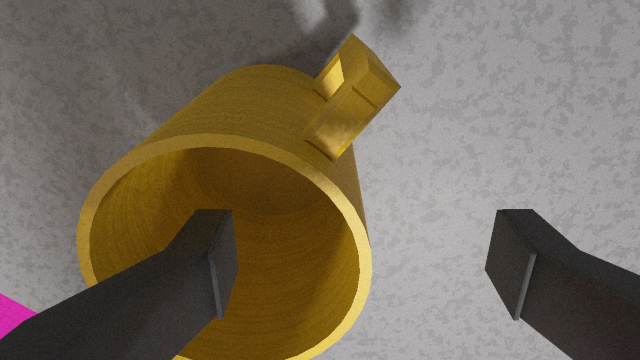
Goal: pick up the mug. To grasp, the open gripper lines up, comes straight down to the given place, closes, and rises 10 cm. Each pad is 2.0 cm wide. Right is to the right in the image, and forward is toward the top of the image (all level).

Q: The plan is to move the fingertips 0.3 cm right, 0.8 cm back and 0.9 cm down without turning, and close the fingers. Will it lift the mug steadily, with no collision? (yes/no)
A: yes

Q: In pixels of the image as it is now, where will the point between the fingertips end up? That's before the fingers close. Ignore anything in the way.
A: [366, 243]

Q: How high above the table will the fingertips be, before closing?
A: 9.1 cm
